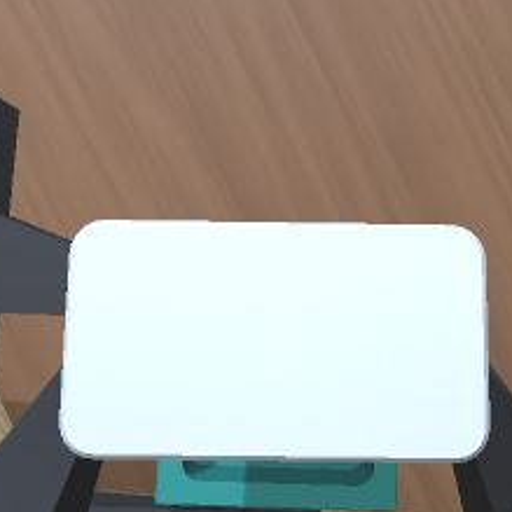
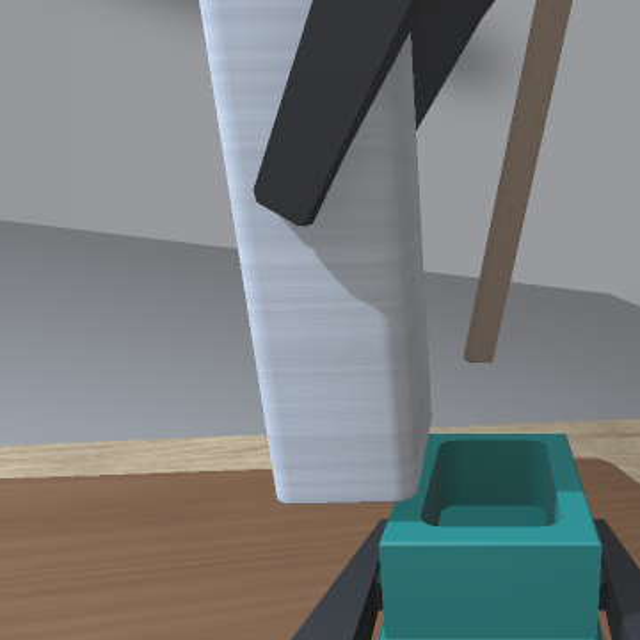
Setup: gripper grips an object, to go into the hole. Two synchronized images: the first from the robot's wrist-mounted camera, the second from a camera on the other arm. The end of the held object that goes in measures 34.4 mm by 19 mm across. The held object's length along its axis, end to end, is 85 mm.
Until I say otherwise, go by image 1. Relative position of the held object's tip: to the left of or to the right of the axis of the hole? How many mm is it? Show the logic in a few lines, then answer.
Tip at (283, 317), hole at (280, 427)
Gap along the axis ≈ 4.1 mm
Pushed straight in, it lands at (282, 317)
Its miss has a component of 1.6 px to the right
Scale that way ≈ 5.38 px/mm
Offset = 1.6 / 5.38 = 0.3 mm
Final answer: 0.3 mm right

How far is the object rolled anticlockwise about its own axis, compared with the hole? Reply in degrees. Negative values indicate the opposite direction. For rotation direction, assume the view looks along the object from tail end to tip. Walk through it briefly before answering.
Across its tip, its midline runs from (191, 316) to (375, 319)
Matched to the hole, that would run from (191, 313) to (375, 322)
So it's rolled about 2° anticlockwise
Final answer: 2

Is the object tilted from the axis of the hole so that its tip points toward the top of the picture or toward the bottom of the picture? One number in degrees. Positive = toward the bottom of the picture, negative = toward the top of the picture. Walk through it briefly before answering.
Tip at (283, 317)
50 mm back along its center line: (280, 326)
If it were straight, that would be at (300, 333)
The difference has a component of 6.8 px toward the top of the picture
At about 8.33 px/mm, that's 6.8 / 8.33 = 0.8 mm
Its tail end leans asin(0.8 / 50) = 1° that way, so its tip points toward the bottom of the picture
Final answer: 1

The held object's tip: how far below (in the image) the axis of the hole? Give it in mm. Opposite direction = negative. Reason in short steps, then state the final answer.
Tip at (283, 317), hole at (280, 427)
Gap along the axis ≈ 4.1 mm
Pushed straight in, it lands at (282, 317)
Its miss has a component of 110.4 px toward the top of the picture
Scale that way ≈ 5.53 px/mm
Offset = 110.4 / 5.53 = 20.0 mm
Final answer: -20.0

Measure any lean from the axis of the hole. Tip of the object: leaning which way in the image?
Right

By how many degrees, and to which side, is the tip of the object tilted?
3° to the right

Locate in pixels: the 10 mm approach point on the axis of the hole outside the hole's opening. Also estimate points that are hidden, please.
(282, 437)

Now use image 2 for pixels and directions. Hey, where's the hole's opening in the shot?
(491, 476)

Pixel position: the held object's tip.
(365, 453)

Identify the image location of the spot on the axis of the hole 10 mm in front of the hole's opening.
(491, 417)

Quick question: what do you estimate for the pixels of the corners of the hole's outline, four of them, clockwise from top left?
(440, 440), (545, 440), (563, 526), (417, 526)

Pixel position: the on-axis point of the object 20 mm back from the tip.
(353, 328)

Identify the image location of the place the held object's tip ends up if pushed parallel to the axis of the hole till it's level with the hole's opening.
(367, 477)
